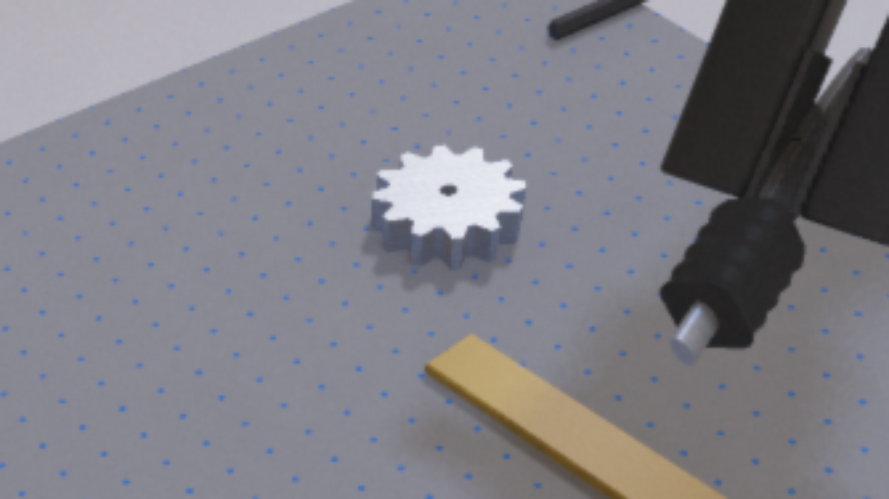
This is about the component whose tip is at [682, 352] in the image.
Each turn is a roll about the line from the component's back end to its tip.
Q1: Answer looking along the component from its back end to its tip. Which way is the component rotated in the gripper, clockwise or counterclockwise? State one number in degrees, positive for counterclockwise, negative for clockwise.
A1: -28

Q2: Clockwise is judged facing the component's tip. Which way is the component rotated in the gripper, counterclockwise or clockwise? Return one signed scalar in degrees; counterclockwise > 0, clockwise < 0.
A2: +28

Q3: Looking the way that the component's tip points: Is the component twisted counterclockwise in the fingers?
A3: no
